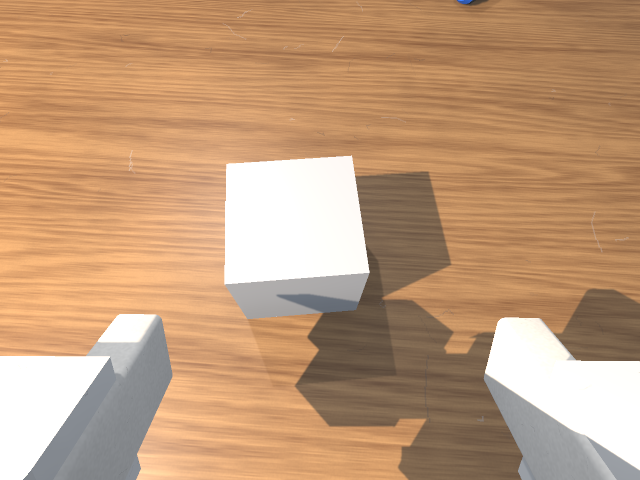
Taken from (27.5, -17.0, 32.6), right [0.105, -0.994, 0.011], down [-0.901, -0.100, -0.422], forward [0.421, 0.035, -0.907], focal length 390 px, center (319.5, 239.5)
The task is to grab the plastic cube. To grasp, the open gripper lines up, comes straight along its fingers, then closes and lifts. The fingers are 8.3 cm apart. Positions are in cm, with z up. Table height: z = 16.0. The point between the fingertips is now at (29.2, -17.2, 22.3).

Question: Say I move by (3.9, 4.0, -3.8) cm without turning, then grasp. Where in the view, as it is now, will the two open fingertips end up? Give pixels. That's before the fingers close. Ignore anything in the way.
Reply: (129, 251) and (340, 253)

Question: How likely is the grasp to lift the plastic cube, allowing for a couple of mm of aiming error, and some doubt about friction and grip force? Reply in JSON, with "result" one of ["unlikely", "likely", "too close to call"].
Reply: {"result": "unlikely"}

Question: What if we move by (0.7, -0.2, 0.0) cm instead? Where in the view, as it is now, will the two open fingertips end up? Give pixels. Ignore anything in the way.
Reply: (183, 322) and (495, 325)

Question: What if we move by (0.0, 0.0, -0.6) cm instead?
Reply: (175, 351) and (480, 354)
